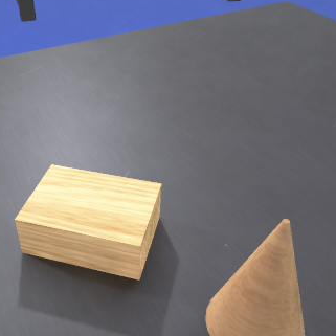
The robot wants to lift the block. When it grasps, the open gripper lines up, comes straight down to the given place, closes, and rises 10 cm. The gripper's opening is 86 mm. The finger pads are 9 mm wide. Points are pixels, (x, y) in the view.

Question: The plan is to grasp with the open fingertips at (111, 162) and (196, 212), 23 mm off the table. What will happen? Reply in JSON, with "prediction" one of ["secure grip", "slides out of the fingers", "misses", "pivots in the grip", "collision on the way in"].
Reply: {"prediction": "slides out of the fingers"}
